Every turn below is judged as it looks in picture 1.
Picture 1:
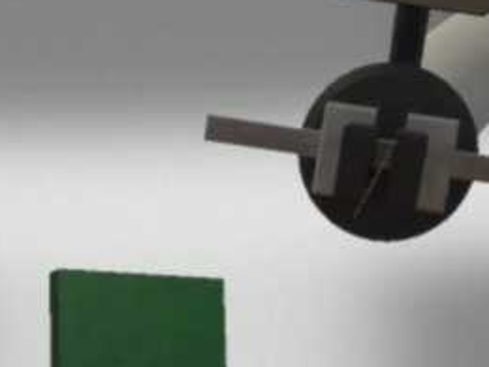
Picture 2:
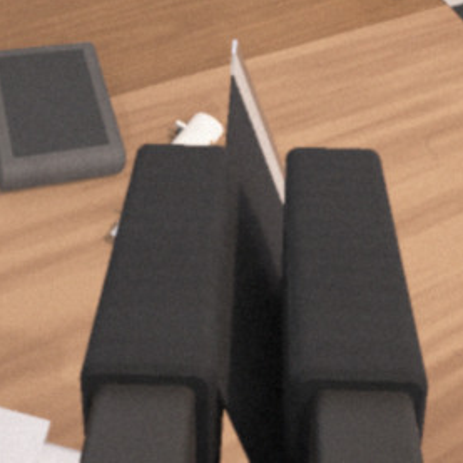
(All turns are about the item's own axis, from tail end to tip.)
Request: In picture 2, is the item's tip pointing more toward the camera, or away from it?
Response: away

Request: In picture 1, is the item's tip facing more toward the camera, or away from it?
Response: toward

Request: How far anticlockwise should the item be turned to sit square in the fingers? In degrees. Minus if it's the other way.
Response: 19
